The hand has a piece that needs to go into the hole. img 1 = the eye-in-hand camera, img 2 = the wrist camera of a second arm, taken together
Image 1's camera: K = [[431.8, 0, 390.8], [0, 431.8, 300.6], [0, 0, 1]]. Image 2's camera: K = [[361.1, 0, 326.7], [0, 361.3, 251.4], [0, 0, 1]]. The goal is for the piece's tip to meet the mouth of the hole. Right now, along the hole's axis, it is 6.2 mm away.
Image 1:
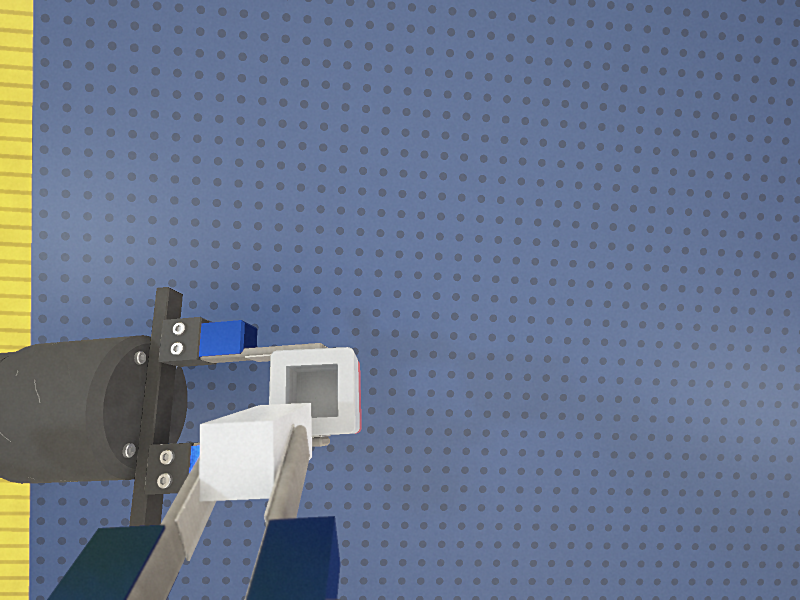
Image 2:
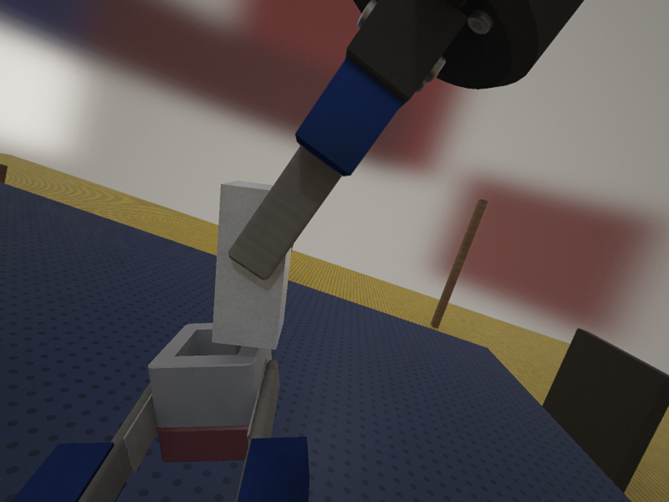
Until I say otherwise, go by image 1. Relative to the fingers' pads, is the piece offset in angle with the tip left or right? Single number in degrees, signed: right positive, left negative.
+1.7
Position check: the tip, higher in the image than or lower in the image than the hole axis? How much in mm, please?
13.3 mm lower
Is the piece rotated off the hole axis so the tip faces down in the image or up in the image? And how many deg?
9.1 degrees up
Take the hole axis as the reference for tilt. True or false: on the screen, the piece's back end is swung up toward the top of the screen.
False
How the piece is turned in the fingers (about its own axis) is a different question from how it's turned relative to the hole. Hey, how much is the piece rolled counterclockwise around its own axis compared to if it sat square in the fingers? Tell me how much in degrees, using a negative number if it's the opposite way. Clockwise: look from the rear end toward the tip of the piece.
+0.1
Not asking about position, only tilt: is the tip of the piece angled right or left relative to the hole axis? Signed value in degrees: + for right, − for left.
+1.3
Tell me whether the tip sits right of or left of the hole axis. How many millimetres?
6.8 mm left
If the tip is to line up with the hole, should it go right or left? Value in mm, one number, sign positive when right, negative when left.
+6.8
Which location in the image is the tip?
[285, 430]
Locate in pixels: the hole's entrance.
[311, 390]
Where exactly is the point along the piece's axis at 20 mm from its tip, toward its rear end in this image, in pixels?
[266, 442]
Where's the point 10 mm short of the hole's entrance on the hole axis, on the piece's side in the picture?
[306, 388]
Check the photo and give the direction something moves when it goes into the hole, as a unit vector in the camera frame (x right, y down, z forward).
[0.01, 0.29, 0.96]
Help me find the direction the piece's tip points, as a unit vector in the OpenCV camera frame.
[0.03, 0.13, 0.99]
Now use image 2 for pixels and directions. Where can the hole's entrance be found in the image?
[215, 341]
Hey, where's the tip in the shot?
[250, 331]
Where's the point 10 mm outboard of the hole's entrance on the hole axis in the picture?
[212, 311]
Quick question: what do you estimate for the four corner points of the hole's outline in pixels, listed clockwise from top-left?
[196, 329], [250, 328], [237, 354], [174, 356]
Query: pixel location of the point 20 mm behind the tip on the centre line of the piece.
[256, 265]
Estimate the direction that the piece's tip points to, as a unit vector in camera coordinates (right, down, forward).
[-0.13, 0.96, 0.24]
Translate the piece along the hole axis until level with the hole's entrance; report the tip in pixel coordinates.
[252, 351]
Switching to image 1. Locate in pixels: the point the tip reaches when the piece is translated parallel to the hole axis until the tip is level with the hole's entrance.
[289, 430]
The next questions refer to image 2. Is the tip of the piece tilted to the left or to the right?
The tip is tilted to the left.
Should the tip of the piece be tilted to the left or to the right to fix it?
The tip should be tilted to the right.
